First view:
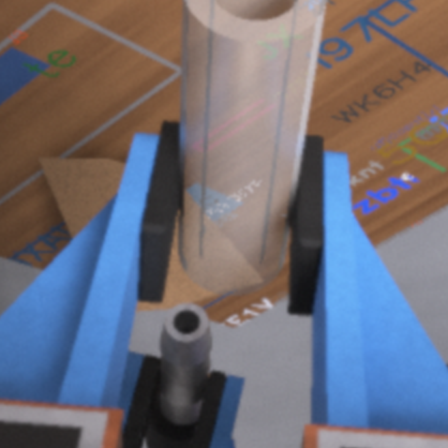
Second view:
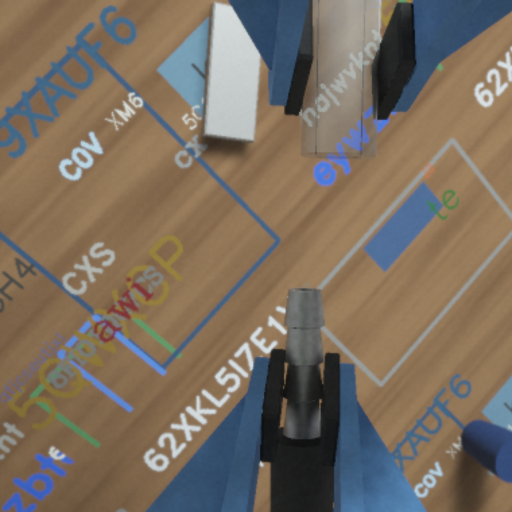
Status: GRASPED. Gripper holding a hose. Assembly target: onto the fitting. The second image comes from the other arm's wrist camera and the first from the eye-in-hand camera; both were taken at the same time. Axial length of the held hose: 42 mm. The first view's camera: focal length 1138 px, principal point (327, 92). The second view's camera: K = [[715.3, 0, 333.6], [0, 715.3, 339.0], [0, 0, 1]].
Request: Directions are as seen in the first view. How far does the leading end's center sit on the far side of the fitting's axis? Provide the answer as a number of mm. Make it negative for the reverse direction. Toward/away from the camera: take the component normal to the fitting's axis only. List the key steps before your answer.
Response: The first view: leading end at (232, 249), fitting at (186, 322)
The second view: leading end at (338, 157), fitting at (304, 289)
Let g be the gap along the axis, d the offset away from the first view's camera, and s the offset to the right in the first view
s ≈ 4.8 mm
In the first view it looks 7.9 mm out along the axis: 0.45 g + 0.89 d - 0.03 s = 7.9
In the second view it looks 20.8 mm out along the axis: 0.99 g + 0.11 d + 0.02 s = 20.8
Solving: g = 21.1 mm, d = -1.6 mm
Answer: -1.6

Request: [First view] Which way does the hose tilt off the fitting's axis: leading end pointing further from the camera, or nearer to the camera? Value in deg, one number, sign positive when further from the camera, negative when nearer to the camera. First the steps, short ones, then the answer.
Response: Leading end at (232, 249)
30 mm back along its center line: (247, 77)
If it were straight, that would be at (247, 77)
The difference has a component of 0.0 px nearer to the camera
At about 8.65 px/mm, that's 0.0 / 8.65 = 0.0 mm
Its back end leans asin(0.0 / 30) = 0° that way
Answer: 0
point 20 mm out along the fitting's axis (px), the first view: (189, 238)
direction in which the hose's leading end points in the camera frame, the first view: [-0.11, 0.62, 0.78]
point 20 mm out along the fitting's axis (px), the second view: (306, 163)
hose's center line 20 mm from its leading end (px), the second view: (341, 21)
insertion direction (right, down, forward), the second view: [-0.02, 0.98, 0.18]
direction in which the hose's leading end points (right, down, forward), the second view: [-0.02, 0.98, 0.18]
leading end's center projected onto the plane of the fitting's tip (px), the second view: (335, 290)
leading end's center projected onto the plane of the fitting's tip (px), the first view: (224, 336)
